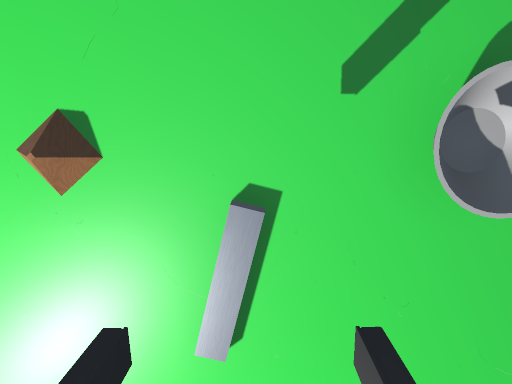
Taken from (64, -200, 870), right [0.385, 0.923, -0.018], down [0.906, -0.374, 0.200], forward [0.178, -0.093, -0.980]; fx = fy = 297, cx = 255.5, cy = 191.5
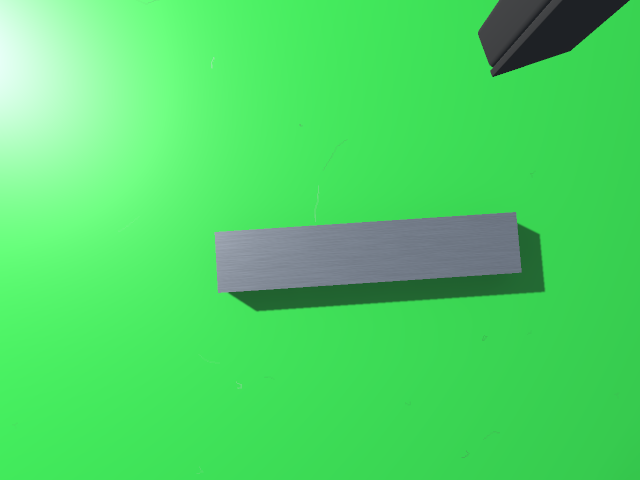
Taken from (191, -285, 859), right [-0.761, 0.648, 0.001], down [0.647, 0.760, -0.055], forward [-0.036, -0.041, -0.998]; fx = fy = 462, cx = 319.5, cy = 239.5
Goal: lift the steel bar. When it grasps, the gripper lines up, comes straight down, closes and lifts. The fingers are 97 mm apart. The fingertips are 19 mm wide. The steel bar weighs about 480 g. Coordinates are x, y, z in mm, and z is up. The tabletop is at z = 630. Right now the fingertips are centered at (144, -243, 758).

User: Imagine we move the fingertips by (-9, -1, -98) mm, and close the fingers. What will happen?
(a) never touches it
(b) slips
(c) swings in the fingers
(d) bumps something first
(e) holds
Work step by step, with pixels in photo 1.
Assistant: Open fingertips: (179, 243) and (309, 242)
Their height above the table: 30 mm
Way in: clear.
Between the pads: nothing. They close 14 mm short of it.
Answer: a

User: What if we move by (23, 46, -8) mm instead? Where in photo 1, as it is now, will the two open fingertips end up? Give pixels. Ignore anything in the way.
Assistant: (249, 341) and (462, 340)
